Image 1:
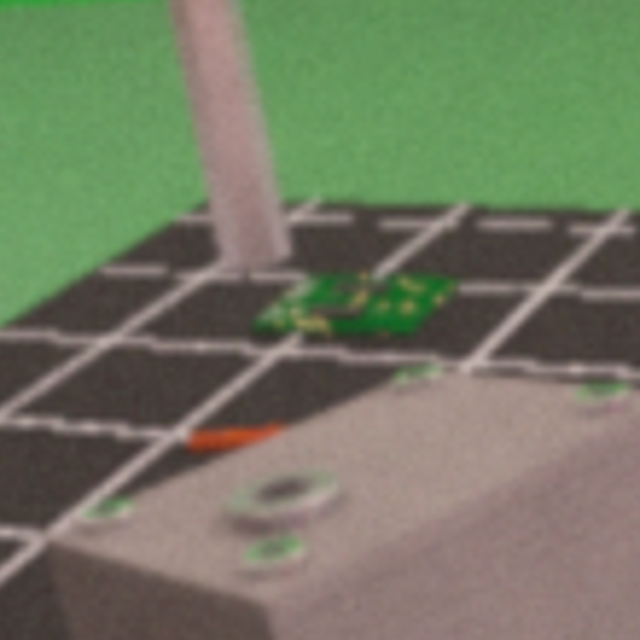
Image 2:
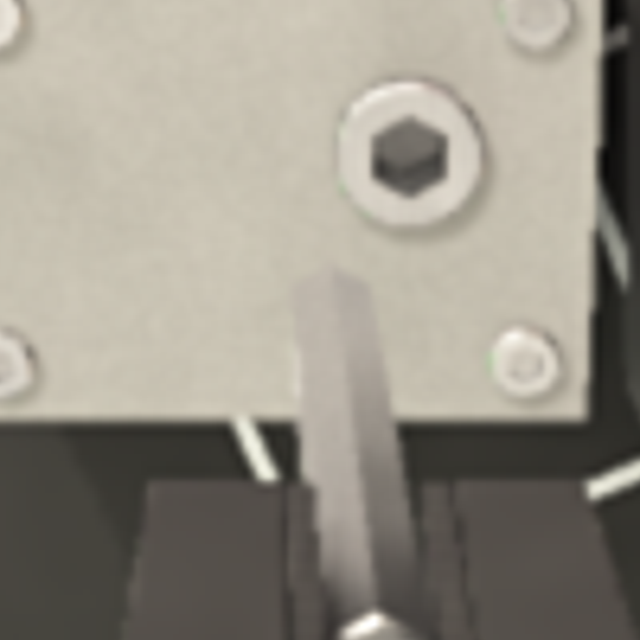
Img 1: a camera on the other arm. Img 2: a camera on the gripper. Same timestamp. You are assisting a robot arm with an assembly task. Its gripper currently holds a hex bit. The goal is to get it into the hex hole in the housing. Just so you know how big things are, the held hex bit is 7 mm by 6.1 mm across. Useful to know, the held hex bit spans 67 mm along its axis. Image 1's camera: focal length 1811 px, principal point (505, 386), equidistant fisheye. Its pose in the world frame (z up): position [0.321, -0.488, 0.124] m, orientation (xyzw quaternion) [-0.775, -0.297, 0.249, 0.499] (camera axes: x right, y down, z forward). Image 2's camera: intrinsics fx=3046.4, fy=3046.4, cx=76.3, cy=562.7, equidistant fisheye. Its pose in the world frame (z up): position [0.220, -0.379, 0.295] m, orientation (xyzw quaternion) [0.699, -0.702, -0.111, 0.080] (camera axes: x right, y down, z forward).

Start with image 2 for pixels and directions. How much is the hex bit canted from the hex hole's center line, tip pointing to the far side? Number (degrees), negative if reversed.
2
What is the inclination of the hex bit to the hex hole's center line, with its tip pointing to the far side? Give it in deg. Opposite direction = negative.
2
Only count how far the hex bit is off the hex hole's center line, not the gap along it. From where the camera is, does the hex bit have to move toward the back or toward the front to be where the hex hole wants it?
front
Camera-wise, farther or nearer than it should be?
Farther
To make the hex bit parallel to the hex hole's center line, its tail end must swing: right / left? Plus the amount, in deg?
0°
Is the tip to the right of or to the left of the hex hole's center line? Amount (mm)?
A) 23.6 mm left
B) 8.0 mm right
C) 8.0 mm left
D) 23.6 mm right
C
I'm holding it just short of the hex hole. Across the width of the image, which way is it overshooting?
To the left.
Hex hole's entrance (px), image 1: (281, 490)
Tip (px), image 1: (258, 263)
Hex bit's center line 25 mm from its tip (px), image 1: (207, 20)
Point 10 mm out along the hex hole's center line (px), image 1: (258, 395)
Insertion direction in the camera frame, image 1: [0.19, 0.94, 0.27]
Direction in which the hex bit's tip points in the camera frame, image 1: [0.17, 0.94, 0.30]
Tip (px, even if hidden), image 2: (330, 306)
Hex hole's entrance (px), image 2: (409, 157)
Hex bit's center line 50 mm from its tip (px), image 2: (362, 556)
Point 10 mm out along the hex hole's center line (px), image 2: (417, 193)
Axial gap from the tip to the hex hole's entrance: 21.2 mm
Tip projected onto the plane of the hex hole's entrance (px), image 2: (320, 220)
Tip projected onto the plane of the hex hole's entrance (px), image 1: (304, 459)
